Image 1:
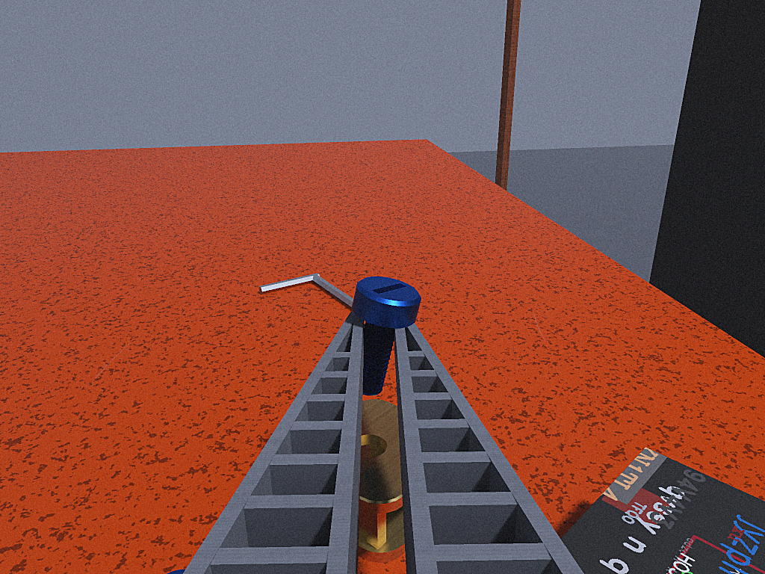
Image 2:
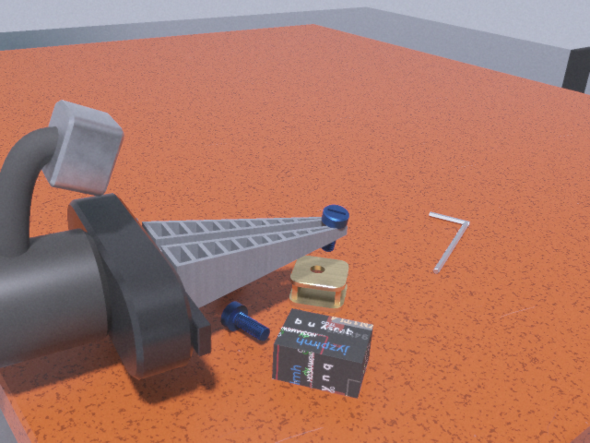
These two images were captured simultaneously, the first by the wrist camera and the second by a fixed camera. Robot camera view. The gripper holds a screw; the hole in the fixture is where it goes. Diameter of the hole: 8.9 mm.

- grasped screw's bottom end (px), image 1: [366, 387]
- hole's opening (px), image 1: [368, 445]
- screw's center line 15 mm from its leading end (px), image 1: [379, 333]
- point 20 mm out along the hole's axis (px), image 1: [367, 375]
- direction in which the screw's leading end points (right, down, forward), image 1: [-0.21, 0.91, 0.37]
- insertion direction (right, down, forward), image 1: [0.01, 0.92, 0.38]
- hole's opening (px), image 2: [317, 269]
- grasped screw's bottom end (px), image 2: [327, 247]
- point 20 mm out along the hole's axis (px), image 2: [319, 239]
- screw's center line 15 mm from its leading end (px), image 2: [332, 228]
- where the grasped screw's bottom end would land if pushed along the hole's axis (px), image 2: [325, 266]
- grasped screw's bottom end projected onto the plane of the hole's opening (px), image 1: [367, 430]
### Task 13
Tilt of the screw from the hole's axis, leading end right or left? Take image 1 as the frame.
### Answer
left
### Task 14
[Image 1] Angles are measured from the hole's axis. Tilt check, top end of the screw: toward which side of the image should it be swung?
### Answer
Left
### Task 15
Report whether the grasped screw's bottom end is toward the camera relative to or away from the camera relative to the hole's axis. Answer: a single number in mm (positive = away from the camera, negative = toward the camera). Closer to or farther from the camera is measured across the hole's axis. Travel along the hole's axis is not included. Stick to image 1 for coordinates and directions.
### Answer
6.1
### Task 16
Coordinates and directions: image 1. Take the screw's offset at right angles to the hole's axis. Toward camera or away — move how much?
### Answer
6.1 mm toward the camera.
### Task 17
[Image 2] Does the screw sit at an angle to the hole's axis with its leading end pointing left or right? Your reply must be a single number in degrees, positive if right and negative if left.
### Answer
-8
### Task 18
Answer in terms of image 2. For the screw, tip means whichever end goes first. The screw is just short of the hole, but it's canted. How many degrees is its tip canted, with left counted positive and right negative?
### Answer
+8°
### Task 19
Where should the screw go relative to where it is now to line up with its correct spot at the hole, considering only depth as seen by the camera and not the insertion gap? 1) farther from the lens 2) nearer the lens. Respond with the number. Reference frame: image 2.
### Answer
2
